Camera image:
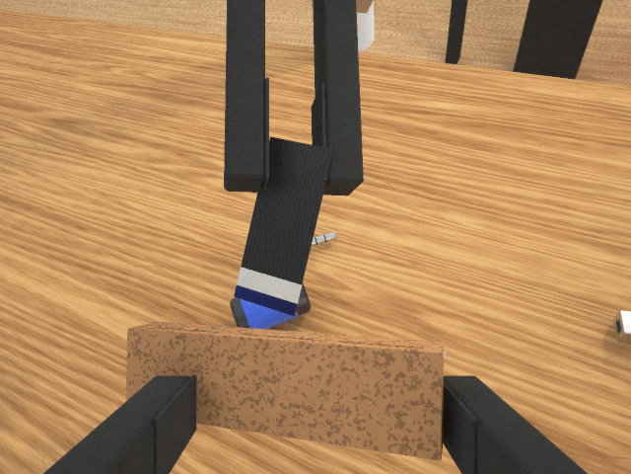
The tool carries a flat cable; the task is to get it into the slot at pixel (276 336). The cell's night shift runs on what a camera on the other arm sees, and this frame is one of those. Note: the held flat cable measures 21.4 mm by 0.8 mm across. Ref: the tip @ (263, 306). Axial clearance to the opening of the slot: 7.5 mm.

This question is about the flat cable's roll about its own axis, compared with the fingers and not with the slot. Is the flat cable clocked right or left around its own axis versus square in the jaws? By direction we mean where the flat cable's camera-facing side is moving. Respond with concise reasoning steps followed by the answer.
Across its tip, its midline runs from (234, 296) to (294, 315)
Square in the fingers, that would run from (230, 300) to (295, 311)
So it's rolled about 30° left
Final answer: Left
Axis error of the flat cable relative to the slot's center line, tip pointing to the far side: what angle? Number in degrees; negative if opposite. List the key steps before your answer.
If it were straight, the flat cable would be seen about 83° from end-on
It's seen about 76° from end-on
Its tail end leans 83 - 76 = 7° to the near side, so its tip points to the far side
Final answer: 7
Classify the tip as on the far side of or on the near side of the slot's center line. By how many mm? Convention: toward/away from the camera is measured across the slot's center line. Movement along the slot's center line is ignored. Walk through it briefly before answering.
Tip at (263, 306), slot at (276, 336)
Gap along the axis ≈ 7.5 mm
Pushed straight in, it lands at (263, 329)
Its miss has a component of 6.4 px to the far side
Scale that way ≈ 0.61 px/mm
Offset = 6.4 / 0.61 = 10.5 mm
Final answer: 10.5 mm to the far side
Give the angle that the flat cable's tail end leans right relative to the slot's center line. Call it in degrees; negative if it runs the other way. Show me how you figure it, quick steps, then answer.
Tip at (263, 306)
50 mm back along its center line: (299, 151)
If it were straight, that would be at (265, 149)
The difference has a component of 33.3 px right
At about 3.17 px/mm, that's 33.3 / 3.17 = 10.5 mm
Its tail end leans asin(10.5 / 50) = 12° that way, so its tip points left
Final answer: 12
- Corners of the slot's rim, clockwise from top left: (240, 334), (243, 332), (314, 338), (311, 339)
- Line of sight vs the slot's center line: 79 degrees
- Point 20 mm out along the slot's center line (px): (277, 268)
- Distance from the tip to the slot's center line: 11.2 mm
